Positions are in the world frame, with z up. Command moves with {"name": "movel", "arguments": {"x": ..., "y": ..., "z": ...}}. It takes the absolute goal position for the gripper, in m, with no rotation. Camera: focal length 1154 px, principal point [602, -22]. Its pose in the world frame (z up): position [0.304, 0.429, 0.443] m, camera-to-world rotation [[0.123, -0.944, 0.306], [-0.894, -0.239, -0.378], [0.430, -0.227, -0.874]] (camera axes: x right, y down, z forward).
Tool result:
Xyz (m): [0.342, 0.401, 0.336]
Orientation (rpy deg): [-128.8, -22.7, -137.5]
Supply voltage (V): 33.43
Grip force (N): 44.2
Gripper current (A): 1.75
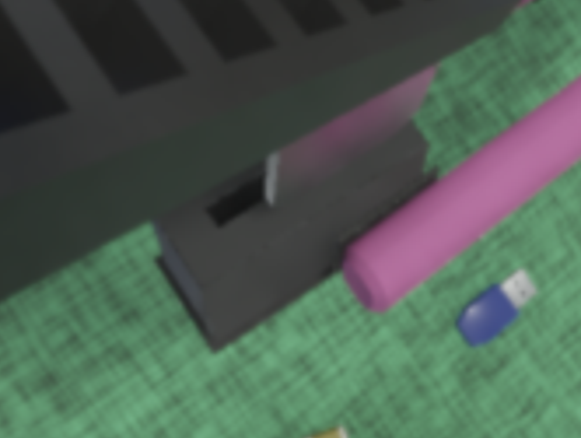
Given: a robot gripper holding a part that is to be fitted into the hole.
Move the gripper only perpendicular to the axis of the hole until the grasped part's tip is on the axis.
{"name": "movel", "arguments": {"x": 0.341, "y": 0.408, "z": 0.334}}

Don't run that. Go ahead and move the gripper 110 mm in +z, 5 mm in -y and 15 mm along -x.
{"name": "movel", "arguments": {"x": 0.327, "y": 0.396, "z": 0.446}}

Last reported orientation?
[-128.8, -22.7, -137.5]
